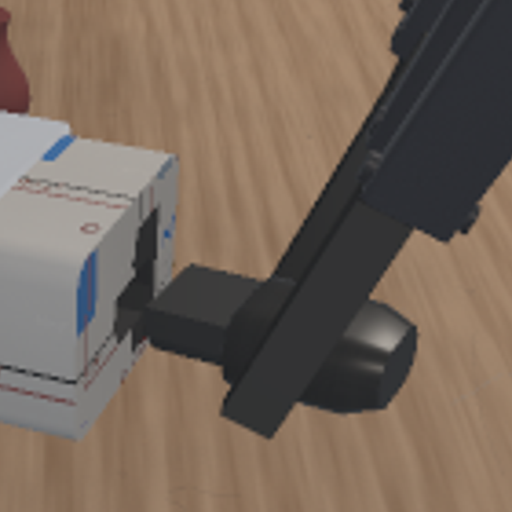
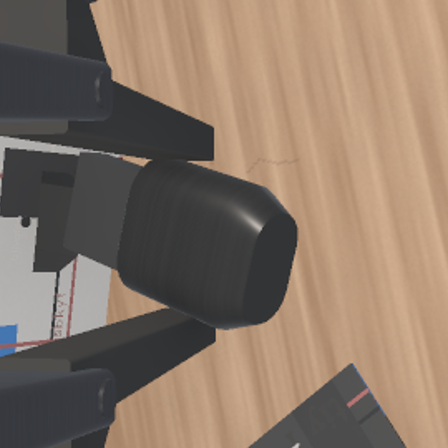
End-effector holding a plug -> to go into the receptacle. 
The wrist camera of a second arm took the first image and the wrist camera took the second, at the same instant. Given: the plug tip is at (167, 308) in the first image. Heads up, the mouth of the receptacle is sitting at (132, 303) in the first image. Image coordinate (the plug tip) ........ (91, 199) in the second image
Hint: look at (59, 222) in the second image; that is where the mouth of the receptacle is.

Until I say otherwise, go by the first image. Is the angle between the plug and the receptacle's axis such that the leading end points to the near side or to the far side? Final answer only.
far side
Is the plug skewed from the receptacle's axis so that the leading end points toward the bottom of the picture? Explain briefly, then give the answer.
Leading end at (167, 308)
30 mm back along its center line: (325, 348)
If it were straight, that would be at (333, 342)
The difference has a component of 7.3 px toward the bottom of the picture
At about 5.88 px/mm, that's 7.3 / 5.88 = 1.2 mm
Its back end leans asin(1.2 / 30) = 2° that way, so its leading end points toward the top of the picture
Answer: no
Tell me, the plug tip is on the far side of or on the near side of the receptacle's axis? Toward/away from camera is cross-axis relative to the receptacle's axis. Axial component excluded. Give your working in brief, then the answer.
The first image: leading end at (167, 308), receptacle at (132, 303)
The second image: leading end at (91, 199), receptacle at (59, 222)
Let g be the gap along the axis, d the offset away from the first image's camera, and s the offset downward in the first image
s ≈ -0.4 mm
In the first image it looks 6.3 mm out along the axis: 0.96 g + 0.28 d = 6.3
In the second image it looks -5.1 mm across the axis (down is positive): -0.91 d + 0.41 s = -5.1
Solving: g = 5.0 mm, d = 5.4 mm
Answer: far side
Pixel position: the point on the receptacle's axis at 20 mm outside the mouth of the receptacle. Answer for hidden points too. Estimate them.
(241, 326)
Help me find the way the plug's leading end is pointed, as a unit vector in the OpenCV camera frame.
[-0.85, -0.25, 0.46]
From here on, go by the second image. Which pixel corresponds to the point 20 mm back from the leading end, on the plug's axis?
(168, 229)
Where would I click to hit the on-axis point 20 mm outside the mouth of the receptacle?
(140, 237)
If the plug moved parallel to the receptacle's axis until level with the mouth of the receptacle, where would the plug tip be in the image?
(72, 196)
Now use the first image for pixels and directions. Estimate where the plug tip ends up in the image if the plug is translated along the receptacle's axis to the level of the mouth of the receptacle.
(140, 302)
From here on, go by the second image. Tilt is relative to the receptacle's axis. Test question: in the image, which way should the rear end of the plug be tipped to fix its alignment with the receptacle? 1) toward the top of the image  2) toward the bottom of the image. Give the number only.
1
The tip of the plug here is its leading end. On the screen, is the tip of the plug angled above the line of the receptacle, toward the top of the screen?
Yes
